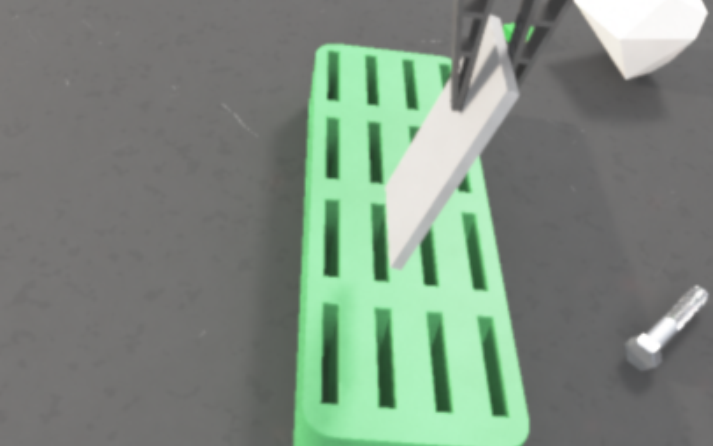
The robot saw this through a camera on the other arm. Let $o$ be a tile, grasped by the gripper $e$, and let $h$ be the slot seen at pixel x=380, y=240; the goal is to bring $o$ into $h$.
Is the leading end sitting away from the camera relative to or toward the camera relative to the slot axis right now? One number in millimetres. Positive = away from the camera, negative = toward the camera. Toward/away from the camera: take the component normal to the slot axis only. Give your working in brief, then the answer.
Leading end at [392, 227], slot at [380, 240]
Gap along the axis ≈ 25.1 mm
Pushed straight in, it lands at [380, 277]
Its miss has a component of 35.3 px toward the camera
Scale that way ≈ 1.91 px/mm
Offset = 35.3 / 1.91 = 18.5 mm
=> -18.5
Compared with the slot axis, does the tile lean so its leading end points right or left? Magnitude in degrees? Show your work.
Leading end at [392, 227]
50 mm back along its center line: [461, 118]
If it were straight, that would be at [421, 108]
The difference has a component of 41.6 px right
At about 3.31 px/mm, that's 41.6 / 3.31 = 12.6 mm
Its upper end leans asin(12.6 / 50) = 15° that way, so its leading end points left
=> left, 15 degrees
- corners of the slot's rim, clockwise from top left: [371, 203], [385, 204], [389, 281], [374, 280]
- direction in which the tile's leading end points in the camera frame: [-0.39, 0.67, 0.63]
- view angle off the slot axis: 47 degrees
